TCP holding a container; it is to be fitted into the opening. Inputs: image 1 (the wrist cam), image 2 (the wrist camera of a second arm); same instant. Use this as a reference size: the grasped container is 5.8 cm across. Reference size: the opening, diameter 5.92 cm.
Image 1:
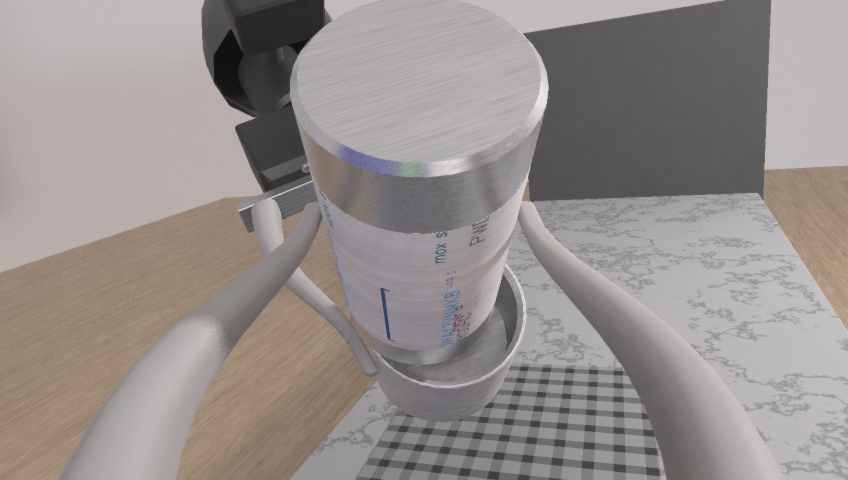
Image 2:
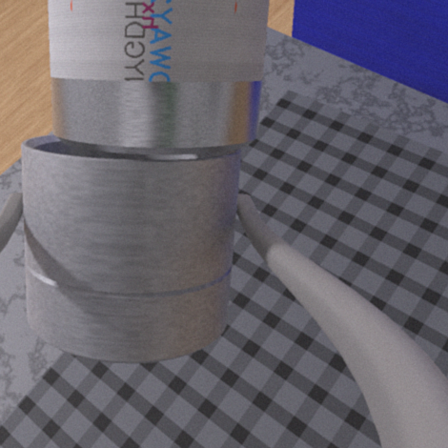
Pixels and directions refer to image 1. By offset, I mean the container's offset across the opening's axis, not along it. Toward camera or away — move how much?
3.0 mm toward the camera.
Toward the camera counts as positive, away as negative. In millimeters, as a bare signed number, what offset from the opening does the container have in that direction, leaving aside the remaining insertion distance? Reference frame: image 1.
-3.0
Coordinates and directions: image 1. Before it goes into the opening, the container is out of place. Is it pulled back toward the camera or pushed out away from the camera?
Pushed out
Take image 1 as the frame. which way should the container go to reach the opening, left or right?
right
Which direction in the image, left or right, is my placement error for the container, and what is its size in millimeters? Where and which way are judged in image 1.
Left, 9.4 mm
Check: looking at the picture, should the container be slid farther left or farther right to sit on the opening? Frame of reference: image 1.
Farther right
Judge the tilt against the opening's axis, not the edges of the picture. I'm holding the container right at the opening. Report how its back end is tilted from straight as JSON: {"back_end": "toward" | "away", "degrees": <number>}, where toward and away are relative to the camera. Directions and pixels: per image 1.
{"back_end": "away", "degrees": 2}
